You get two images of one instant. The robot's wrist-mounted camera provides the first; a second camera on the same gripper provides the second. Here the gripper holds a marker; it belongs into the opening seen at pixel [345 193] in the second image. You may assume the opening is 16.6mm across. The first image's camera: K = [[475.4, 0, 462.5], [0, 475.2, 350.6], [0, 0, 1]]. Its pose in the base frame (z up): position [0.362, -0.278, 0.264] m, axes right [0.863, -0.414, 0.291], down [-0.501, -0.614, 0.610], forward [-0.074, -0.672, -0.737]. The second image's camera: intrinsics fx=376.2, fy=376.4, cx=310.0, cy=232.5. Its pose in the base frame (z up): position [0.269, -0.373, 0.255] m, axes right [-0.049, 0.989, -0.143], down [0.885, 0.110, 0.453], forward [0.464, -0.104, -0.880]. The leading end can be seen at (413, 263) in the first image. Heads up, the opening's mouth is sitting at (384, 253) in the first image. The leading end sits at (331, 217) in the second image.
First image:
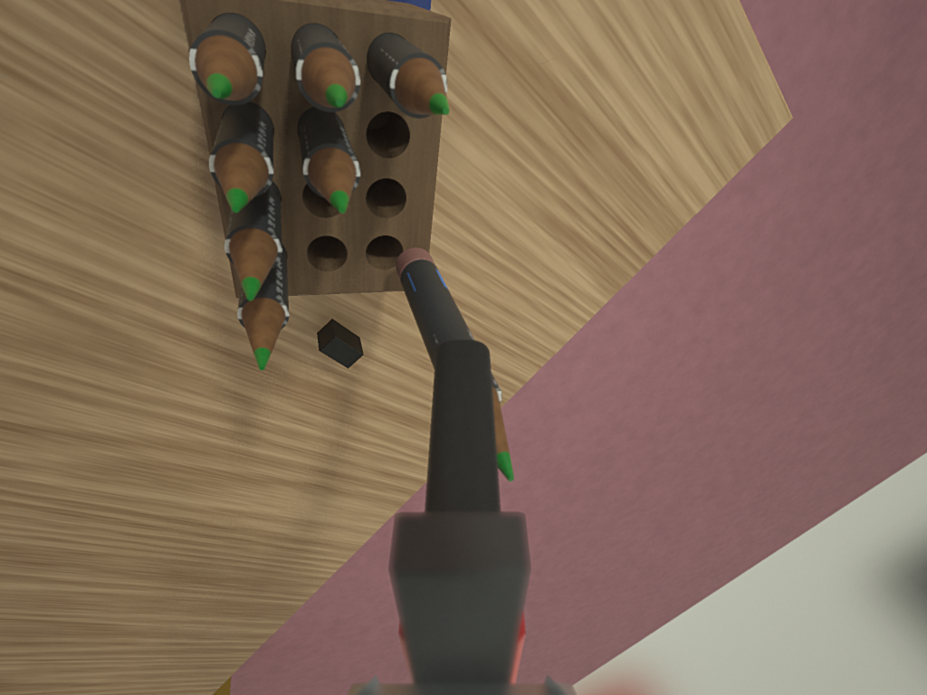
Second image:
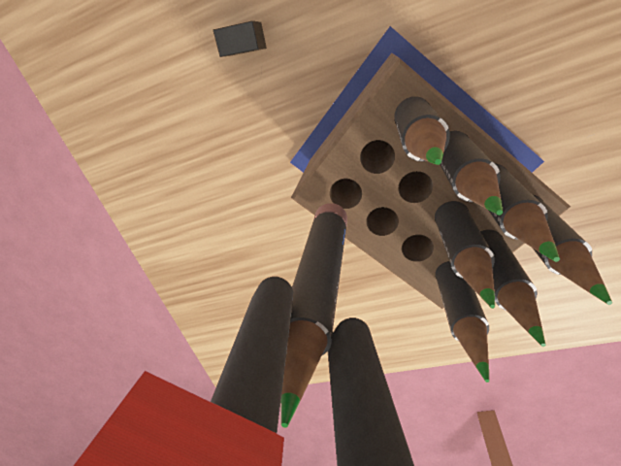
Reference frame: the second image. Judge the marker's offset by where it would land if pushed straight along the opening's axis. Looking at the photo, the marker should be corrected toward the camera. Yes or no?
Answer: Yes
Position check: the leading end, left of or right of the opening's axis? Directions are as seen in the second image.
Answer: Left
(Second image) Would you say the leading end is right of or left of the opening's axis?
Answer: Left
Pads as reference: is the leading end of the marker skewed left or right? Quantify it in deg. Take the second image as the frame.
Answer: 0.0°
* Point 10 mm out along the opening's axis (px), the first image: (388, 263)
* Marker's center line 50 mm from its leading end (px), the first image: (444, 331)
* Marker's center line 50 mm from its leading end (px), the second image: (318, 272)
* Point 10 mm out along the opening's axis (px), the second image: (344, 201)
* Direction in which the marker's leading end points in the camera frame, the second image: [0.14, -0.45, 0.88]
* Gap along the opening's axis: 10.9 mm
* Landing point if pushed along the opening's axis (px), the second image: (333, 208)
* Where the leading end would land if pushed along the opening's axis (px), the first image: (408, 252)
